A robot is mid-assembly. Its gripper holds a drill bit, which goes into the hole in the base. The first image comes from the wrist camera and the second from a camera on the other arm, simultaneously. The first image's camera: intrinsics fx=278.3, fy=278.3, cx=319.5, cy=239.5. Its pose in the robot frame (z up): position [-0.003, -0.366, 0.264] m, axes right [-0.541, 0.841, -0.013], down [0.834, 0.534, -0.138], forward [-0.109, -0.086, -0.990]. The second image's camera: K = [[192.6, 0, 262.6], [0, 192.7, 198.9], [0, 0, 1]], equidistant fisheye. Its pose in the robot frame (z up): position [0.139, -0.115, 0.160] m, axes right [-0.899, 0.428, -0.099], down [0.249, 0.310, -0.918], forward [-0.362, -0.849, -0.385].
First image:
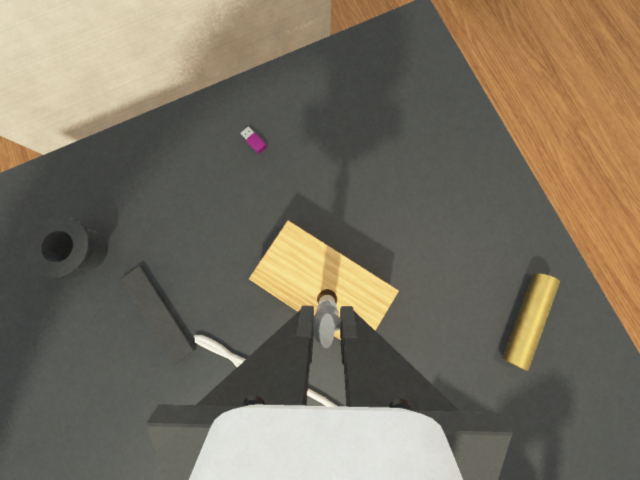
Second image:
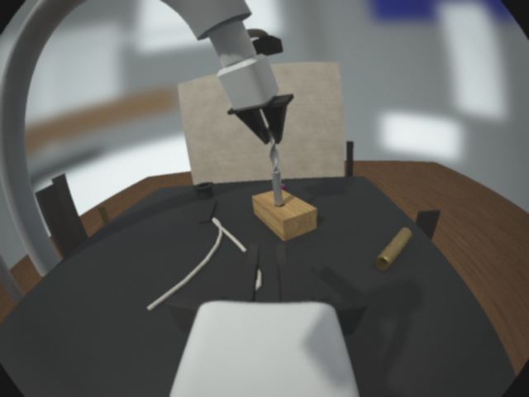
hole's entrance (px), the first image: (327, 299)
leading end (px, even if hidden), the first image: (327, 302)
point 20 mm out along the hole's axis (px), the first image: (327, 301)
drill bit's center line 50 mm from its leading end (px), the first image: (327, 310)
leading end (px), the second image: (278, 204)
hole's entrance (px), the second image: (279, 204)
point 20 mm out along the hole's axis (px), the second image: (278, 192)
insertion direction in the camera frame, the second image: [0.10, 0.92, 0.38]
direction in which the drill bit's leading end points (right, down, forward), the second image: [0.11, 0.92, 0.38]
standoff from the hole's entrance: 1.8 mm
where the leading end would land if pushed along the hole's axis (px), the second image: (278, 205)
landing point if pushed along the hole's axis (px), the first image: (327, 302)

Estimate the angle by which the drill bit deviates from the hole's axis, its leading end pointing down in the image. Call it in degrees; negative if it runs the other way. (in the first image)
0

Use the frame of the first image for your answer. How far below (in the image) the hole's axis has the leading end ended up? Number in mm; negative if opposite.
+2.6

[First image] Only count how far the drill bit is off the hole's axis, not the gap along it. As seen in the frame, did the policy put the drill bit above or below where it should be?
Below
